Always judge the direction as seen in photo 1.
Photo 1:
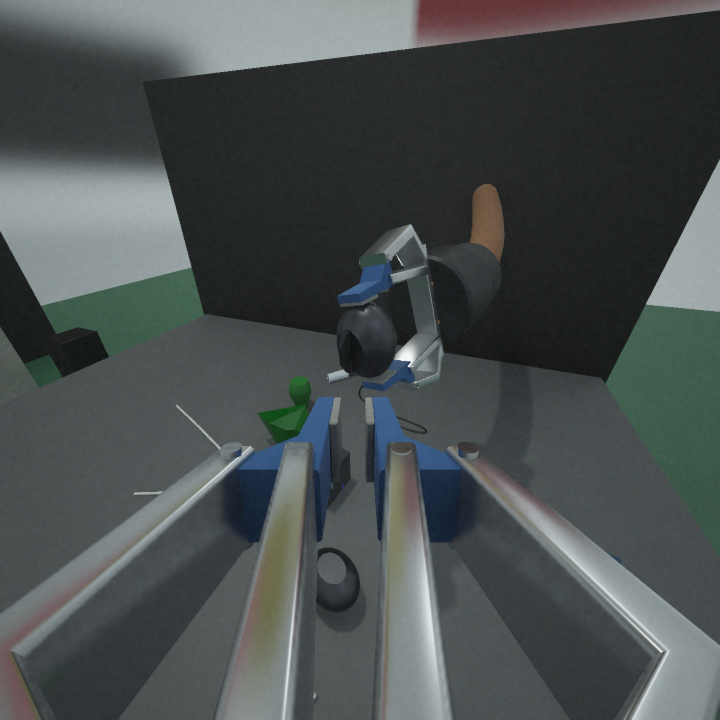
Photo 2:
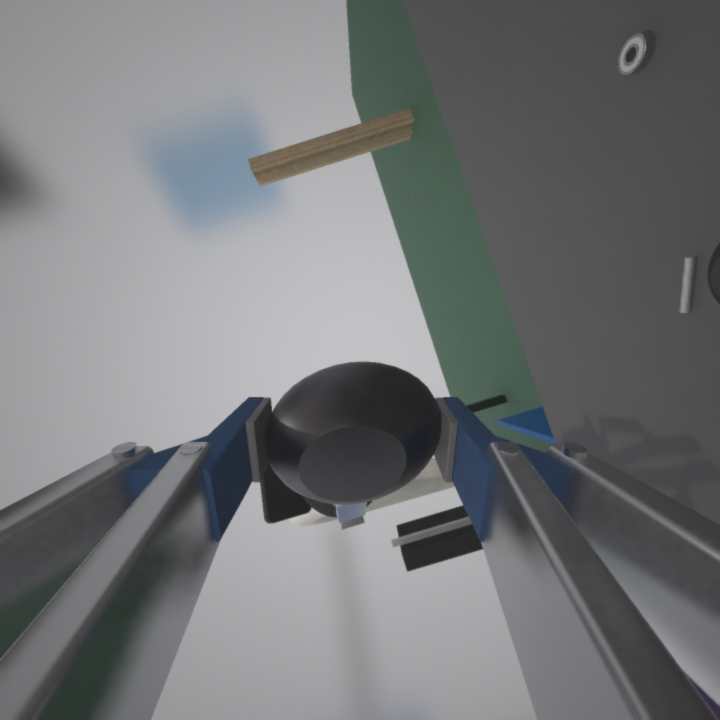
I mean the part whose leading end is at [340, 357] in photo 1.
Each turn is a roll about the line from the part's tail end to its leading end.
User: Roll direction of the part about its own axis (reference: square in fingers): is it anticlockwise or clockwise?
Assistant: Clockwise
